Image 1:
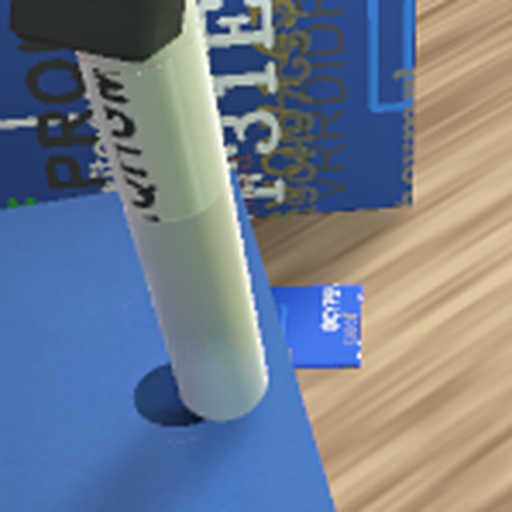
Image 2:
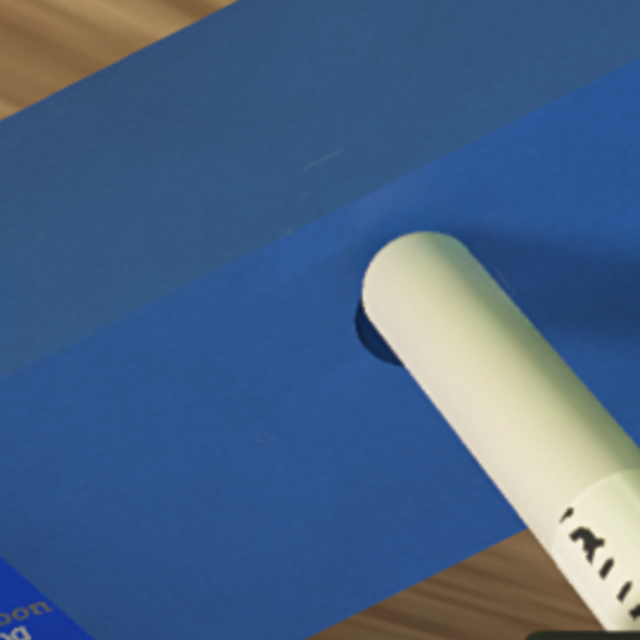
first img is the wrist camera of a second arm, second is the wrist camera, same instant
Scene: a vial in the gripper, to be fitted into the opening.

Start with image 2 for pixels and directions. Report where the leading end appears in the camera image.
(414, 278)
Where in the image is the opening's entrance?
(420, 316)
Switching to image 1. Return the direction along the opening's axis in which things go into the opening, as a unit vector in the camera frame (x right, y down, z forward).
[0.10, 0.68, 0.72]
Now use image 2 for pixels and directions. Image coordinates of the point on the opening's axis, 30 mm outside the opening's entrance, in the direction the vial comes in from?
(497, 577)
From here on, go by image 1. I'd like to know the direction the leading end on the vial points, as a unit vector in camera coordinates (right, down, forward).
[0.15, 0.48, 0.87]
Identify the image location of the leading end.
(224, 387)
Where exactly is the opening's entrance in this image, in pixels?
(181, 393)
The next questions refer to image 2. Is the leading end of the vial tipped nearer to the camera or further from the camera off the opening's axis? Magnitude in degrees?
nearer, 1.2°
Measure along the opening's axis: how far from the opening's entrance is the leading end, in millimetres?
1.2 mm
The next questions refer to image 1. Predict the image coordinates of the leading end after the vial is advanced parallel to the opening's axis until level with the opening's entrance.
(225, 395)
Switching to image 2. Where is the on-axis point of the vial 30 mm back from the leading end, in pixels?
(599, 506)
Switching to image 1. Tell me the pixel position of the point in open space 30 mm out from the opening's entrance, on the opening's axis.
(143, 146)
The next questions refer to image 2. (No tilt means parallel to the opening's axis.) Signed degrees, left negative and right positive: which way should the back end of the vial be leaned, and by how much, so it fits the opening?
-14.6°
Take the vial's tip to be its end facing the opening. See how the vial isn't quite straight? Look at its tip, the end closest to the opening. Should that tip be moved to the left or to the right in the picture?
Right
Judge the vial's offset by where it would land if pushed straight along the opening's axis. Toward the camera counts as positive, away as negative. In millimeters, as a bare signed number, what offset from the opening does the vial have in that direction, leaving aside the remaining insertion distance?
4.7
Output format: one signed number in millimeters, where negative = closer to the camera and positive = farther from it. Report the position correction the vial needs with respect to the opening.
4.7
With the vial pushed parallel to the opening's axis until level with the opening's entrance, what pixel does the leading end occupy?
(411, 269)
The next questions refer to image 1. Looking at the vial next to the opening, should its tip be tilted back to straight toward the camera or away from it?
Its tip should be tilted back toward the camera.
